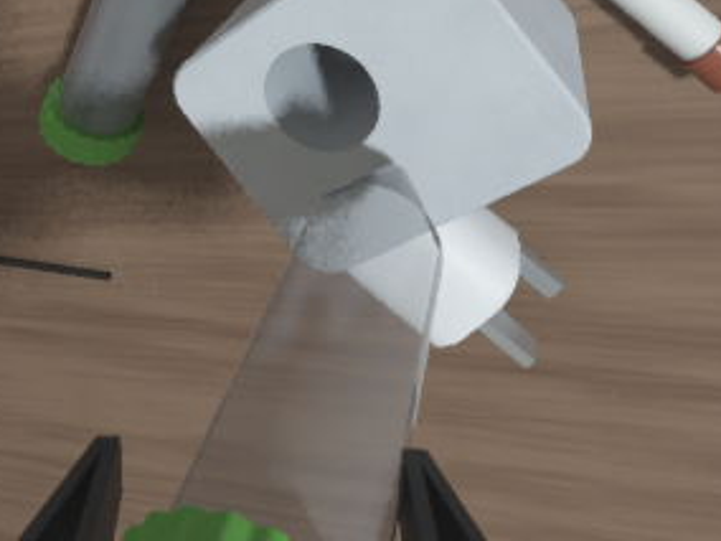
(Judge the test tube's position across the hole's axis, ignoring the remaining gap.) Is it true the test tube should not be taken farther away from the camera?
Yes
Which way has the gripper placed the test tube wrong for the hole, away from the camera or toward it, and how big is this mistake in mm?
Away from the camera, 6.4 mm.
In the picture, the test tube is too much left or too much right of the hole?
Too much right
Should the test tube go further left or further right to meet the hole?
left
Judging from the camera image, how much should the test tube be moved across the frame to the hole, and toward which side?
21.4 mm toward the left
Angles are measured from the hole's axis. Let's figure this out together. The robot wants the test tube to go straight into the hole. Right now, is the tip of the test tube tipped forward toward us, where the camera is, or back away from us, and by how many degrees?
Back away from us, 1.6 degrees.
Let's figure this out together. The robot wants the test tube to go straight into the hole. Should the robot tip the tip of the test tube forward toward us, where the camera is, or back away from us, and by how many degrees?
Forward toward us, 1.6 degrees.
